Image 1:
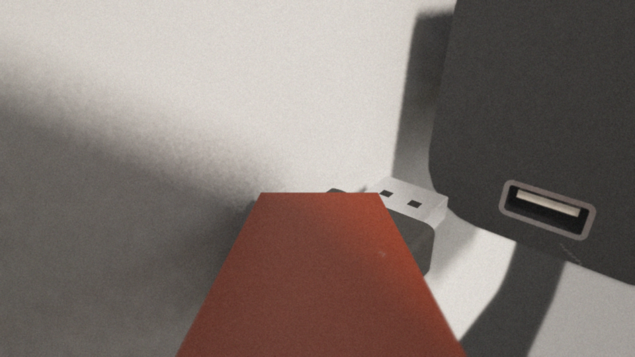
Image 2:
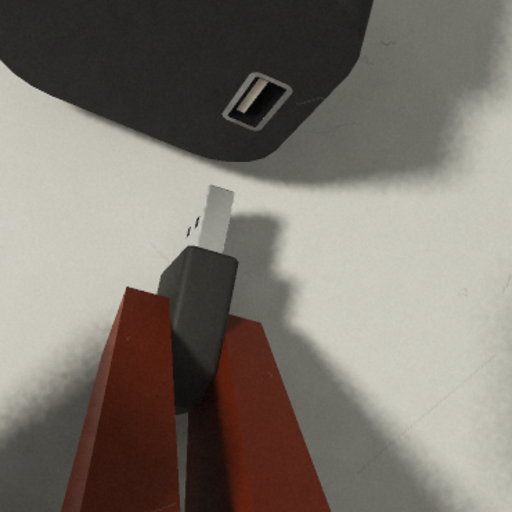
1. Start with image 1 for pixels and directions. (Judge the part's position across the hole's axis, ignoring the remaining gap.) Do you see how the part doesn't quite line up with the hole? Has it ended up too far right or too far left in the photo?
It's ended up too far left.
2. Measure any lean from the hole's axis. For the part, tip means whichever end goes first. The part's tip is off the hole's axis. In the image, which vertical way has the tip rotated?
Up
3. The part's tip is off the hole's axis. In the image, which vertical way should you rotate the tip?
Down
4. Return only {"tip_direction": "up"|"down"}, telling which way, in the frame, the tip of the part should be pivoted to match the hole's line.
{"tip_direction": "down"}
